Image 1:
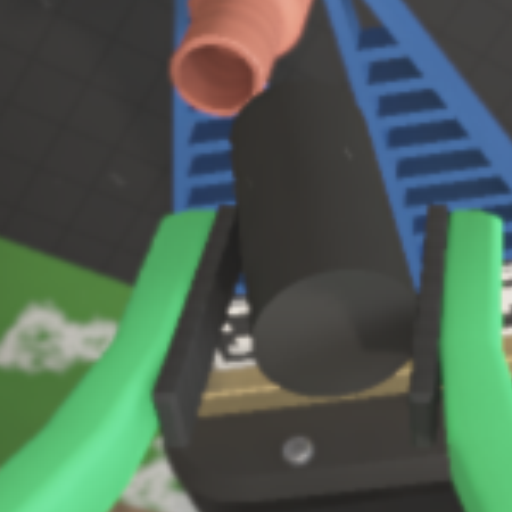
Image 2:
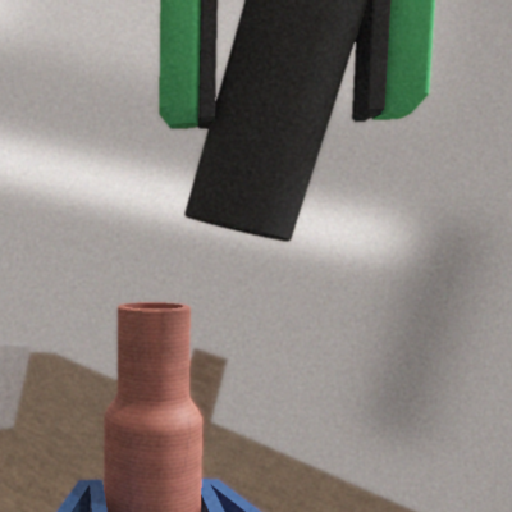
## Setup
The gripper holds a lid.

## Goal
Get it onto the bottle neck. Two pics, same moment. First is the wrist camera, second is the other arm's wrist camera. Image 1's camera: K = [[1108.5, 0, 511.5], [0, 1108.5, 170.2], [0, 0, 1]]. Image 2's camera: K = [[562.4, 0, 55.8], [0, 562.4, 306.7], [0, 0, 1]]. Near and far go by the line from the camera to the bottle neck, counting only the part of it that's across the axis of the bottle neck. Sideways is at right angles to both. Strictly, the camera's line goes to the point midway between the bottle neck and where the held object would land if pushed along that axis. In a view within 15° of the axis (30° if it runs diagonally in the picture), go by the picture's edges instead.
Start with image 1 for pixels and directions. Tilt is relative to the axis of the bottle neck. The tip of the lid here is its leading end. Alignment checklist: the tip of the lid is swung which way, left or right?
left
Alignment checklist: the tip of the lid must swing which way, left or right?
right
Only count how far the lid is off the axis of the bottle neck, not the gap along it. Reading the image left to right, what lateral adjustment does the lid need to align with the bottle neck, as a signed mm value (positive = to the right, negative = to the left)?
-10.3 mm
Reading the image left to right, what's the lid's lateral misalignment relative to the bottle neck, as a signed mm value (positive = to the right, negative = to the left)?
+10.3 mm
